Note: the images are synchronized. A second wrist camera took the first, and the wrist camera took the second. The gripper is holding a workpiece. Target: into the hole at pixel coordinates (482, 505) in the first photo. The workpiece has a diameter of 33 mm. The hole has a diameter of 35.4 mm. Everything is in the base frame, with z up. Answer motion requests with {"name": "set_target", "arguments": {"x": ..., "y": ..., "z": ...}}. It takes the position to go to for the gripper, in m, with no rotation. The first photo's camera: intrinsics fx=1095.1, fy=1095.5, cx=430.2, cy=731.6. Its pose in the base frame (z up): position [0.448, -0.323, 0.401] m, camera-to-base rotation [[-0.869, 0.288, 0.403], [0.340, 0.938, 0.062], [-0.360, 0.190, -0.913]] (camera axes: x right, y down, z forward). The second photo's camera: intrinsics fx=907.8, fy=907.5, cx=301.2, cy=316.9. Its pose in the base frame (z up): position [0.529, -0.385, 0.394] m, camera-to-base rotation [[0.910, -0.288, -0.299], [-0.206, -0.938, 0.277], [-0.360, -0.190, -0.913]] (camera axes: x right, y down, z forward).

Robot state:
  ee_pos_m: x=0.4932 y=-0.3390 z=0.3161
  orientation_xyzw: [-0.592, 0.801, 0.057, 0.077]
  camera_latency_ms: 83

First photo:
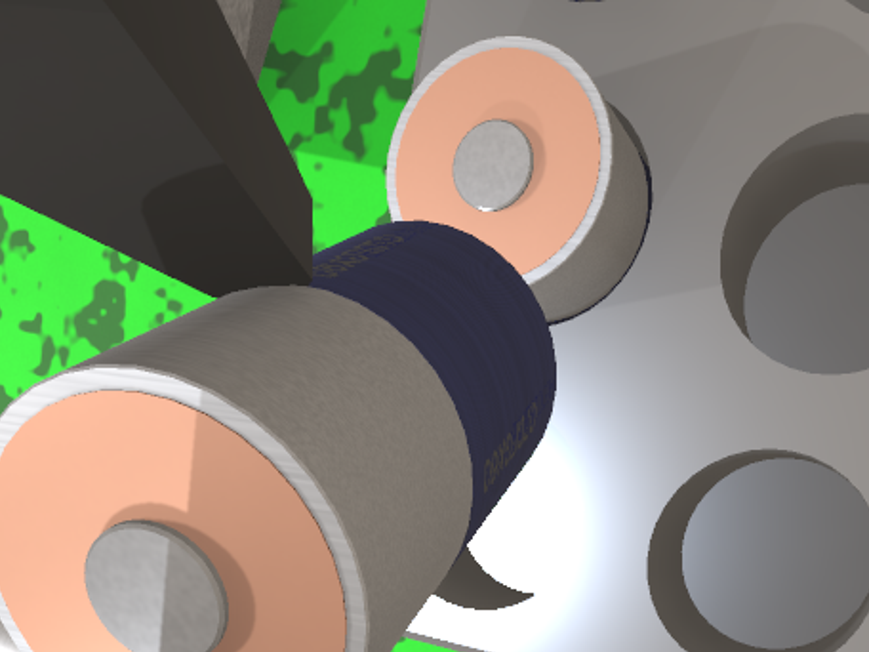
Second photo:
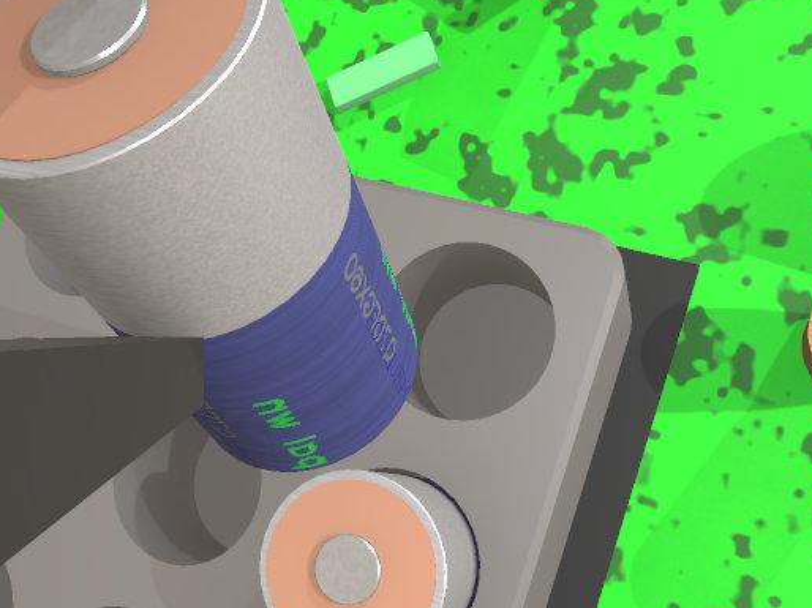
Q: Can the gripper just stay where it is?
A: {"name": "set_target", "arguments": {"x": 0.4932, "y": -0.3390, "z": 0.3161}}
